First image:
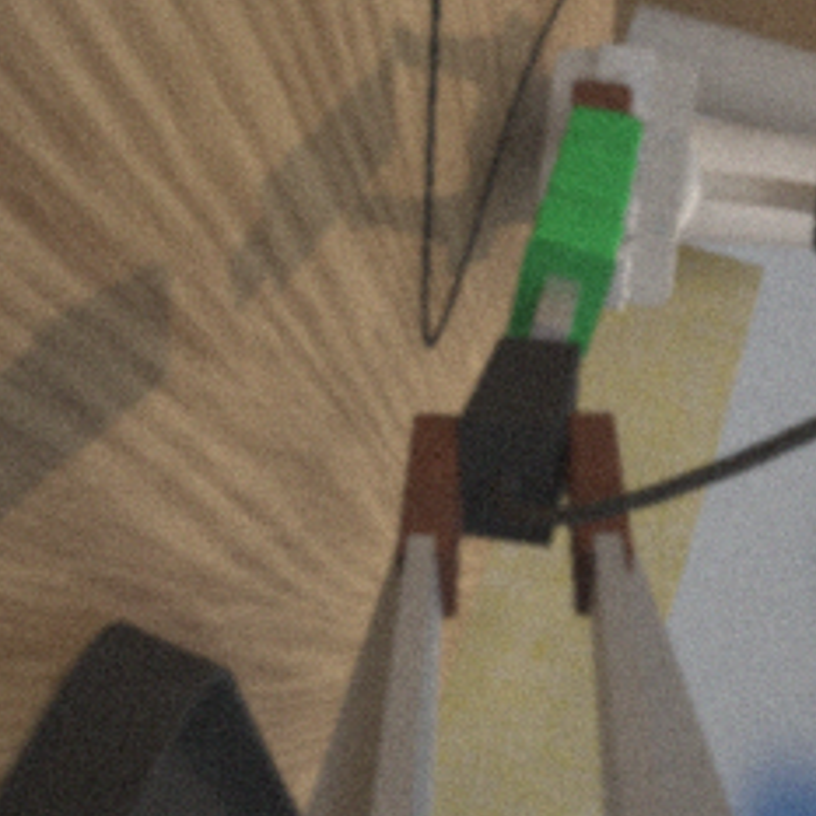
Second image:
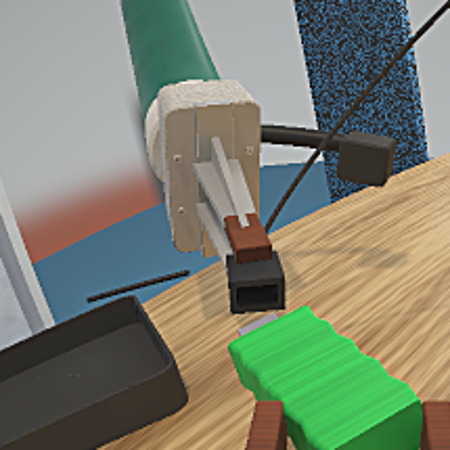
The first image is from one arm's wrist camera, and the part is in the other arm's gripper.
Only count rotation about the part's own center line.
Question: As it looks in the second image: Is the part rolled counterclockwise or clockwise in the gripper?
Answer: counterclockwise
